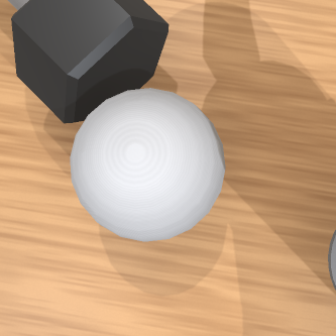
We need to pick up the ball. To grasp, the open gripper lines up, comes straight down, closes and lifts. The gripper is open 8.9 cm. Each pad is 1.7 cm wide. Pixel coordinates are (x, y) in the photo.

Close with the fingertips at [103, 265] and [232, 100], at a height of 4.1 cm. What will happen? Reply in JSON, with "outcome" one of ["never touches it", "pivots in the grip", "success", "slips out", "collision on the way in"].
{"outcome": "success"}
